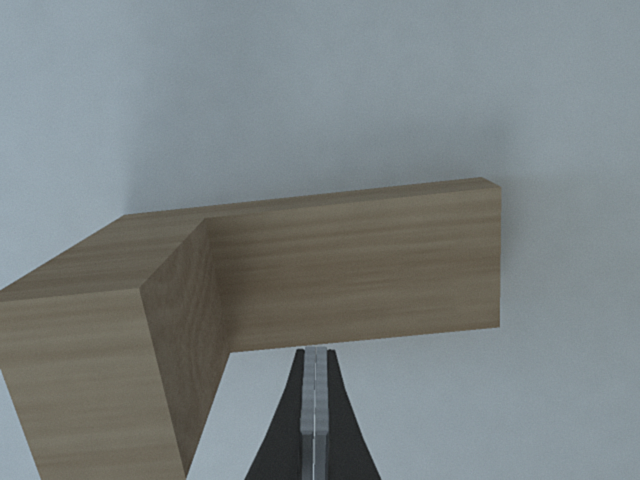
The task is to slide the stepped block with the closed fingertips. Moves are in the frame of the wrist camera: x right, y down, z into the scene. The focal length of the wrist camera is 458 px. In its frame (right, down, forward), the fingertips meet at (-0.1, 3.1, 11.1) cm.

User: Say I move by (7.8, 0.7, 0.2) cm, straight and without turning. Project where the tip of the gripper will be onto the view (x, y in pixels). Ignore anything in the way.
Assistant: (632, 393)

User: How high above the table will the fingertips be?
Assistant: 5.0 cm

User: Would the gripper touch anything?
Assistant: No

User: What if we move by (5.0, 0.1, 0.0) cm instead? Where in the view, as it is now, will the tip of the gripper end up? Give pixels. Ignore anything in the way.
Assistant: (523, 371)

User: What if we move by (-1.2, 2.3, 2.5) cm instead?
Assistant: (276, 421)

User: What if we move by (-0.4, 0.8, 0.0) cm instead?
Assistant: (297, 399)

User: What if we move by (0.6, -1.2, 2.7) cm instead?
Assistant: (334, 303)

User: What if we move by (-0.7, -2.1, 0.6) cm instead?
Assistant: (287, 280)

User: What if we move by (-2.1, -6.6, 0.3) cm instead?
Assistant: (229, 98)

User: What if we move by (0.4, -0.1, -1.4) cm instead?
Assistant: (335, 381)

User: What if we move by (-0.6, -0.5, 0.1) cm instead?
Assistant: (292, 344)
